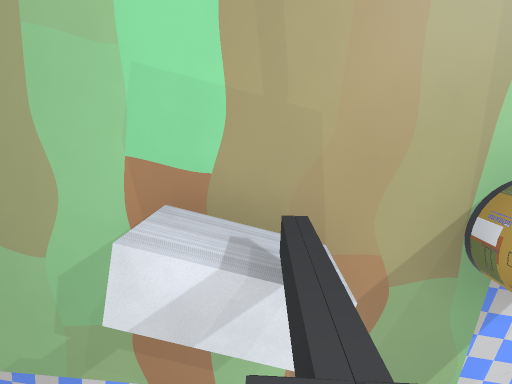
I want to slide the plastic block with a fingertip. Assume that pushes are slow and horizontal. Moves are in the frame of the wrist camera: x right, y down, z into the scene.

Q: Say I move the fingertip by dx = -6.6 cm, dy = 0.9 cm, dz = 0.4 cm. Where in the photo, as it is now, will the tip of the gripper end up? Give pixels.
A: (160, 251)

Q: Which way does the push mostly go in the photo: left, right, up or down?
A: left

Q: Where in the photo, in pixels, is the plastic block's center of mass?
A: (233, 278)

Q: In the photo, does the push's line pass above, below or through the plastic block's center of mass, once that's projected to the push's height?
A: Above it

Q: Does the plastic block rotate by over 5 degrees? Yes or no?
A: Yes

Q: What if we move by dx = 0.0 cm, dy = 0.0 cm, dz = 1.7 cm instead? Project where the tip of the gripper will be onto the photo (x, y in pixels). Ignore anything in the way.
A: (288, 229)

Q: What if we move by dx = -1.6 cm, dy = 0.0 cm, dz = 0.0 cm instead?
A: (260, 234)
